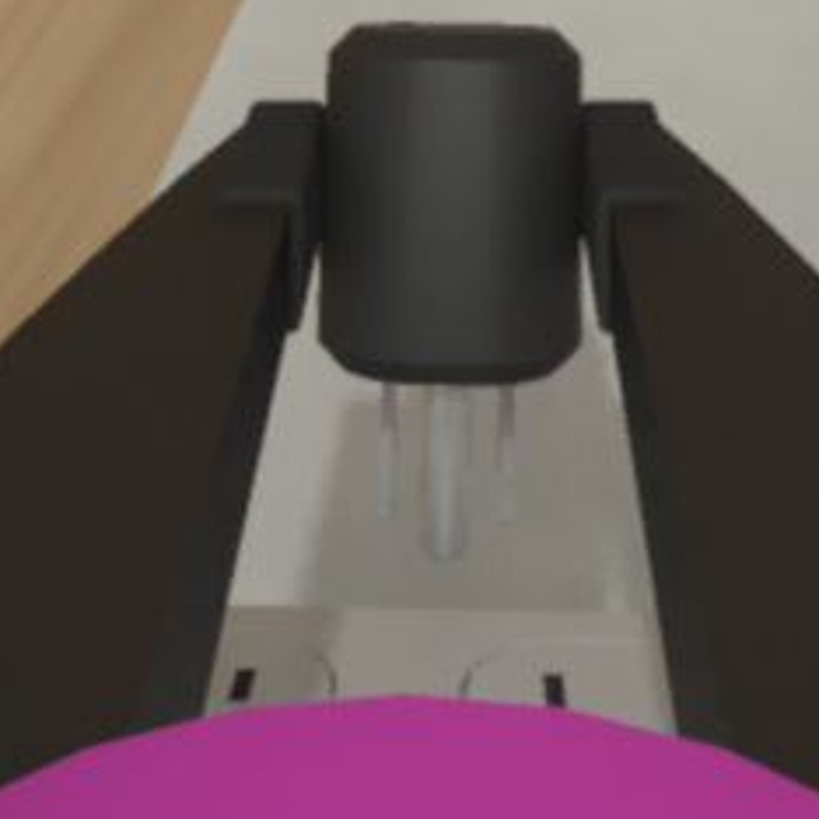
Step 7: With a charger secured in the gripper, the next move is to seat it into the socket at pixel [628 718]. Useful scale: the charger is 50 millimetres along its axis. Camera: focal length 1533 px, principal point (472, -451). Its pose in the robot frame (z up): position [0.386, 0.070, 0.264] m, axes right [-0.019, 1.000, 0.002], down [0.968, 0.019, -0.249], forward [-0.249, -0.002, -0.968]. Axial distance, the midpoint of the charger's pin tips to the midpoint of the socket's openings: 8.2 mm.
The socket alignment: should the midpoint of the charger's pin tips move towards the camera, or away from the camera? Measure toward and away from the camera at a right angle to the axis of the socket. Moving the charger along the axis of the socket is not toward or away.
towards

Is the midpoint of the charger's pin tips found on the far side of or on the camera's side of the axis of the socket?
far side

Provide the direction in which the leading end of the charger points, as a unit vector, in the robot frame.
[1.00, 0.00, 0.00]

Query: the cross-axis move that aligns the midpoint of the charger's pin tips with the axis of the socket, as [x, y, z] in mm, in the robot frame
[0.0, 16.9, 19.5]

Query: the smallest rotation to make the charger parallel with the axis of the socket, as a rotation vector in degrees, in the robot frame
[0, 0, 0]

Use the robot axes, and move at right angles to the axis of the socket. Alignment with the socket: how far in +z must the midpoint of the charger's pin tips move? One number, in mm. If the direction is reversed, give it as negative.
19

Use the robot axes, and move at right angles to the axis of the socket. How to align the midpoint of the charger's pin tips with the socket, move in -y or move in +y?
+y
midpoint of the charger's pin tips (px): (445, 531)
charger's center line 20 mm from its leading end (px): (449, 320)
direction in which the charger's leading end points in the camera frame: [-0.02, 0.97, -0.25]
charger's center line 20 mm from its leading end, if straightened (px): (449, 320)
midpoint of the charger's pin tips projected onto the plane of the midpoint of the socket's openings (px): (443, 622)
